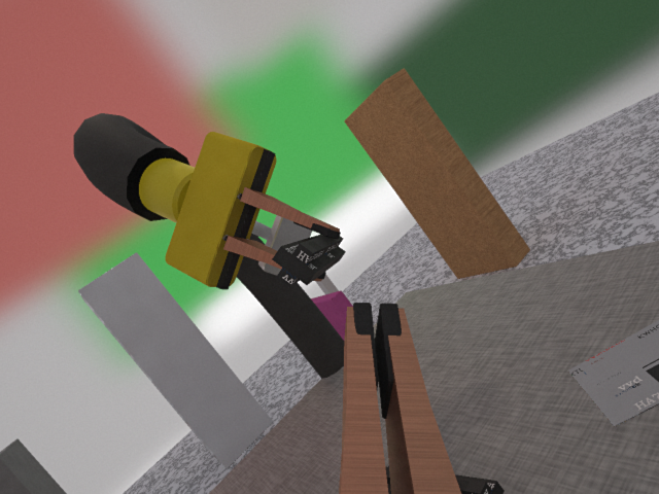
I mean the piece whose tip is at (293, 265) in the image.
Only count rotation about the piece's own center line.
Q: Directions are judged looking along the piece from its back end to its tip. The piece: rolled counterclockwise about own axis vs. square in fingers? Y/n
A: yes
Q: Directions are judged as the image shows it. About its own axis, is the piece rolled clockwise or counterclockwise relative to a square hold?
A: clockwise
